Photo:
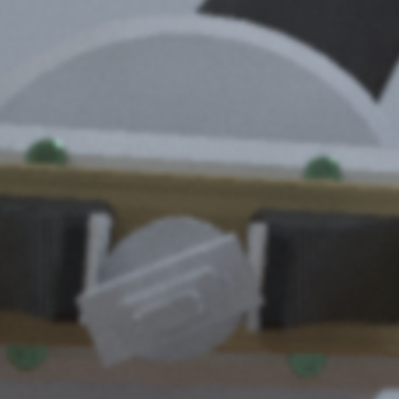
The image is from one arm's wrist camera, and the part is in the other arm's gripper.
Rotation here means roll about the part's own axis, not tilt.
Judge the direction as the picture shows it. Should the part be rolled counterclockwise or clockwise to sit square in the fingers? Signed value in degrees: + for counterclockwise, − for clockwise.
-26
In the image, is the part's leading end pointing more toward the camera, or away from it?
Toward
